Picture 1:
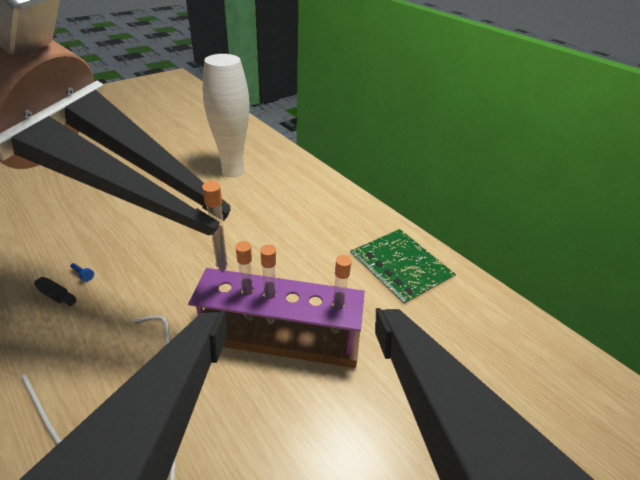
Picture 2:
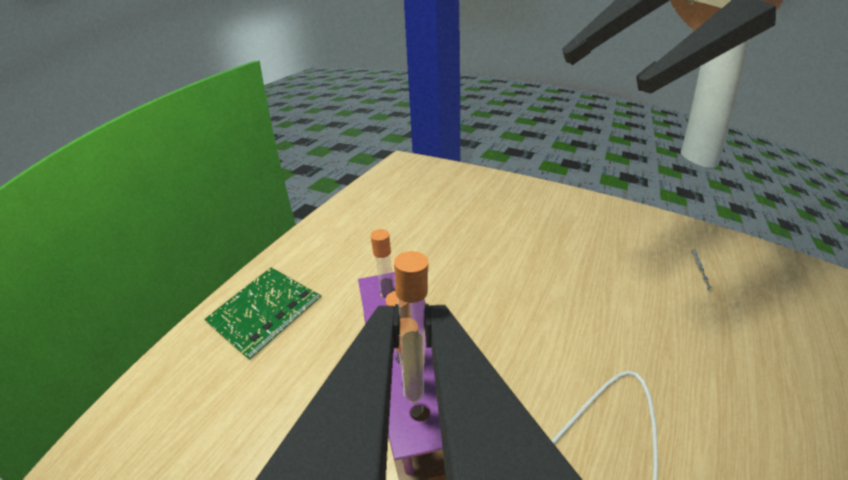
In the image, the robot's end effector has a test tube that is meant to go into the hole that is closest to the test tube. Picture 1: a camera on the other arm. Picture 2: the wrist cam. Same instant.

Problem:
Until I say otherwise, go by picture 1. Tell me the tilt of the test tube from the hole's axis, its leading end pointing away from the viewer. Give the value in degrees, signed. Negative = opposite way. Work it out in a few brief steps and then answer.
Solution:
If it were straight, the test tube would be seen about 45° from end-on
It's seen about 41° from end-on
Its top leans 45 - 41 = 4° toward the viewer, so its leading end points away from the viewer
=> 4
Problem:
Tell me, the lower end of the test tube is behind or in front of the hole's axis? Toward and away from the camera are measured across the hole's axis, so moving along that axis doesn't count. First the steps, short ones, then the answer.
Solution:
Picture 1: leading end at (222, 272), hole at (224, 286)
Picture 2: leading end at (413, 402), hole at (420, 412)
Let g be the gap along the axis, d the offset away from picture 1's camera, and s the offset to the right in picture 1
s ≈ 0.0 mm
In picture 1 it looks 11.2 mm out along the axis: 0.69 g + 0.73 d = 11.2
In picture 2 it looks 4.9 mm out along the axis: 0.47 g - 0.47 d + 0.75 s = 4.9
Solving: g = 13.2 mm, d = 2.8 mm
=> behind
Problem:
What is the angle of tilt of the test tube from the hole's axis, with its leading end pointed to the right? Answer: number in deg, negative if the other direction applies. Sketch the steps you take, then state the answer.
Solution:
Leading end at (222, 272)
50 mm back along its center line: (216, 223)
If it were straight, that would be at (215, 220)
The difference has a component of 0.3 px to the right
At about 1.52 px/mm, that's 0.3 / 1.52 = 0.2 mm
Its top leans asin(0.2 / 50) = 0° that way
=> 0
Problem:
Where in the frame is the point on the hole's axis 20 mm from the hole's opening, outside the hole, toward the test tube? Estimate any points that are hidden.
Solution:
(222, 268)
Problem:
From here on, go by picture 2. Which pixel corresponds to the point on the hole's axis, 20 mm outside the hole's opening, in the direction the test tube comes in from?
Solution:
(418, 391)
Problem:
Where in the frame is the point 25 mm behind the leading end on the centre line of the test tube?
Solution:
(413, 370)
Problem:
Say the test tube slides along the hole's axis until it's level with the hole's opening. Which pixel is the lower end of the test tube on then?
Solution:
(415, 415)
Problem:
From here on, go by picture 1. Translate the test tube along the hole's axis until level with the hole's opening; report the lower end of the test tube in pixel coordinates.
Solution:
(224, 284)
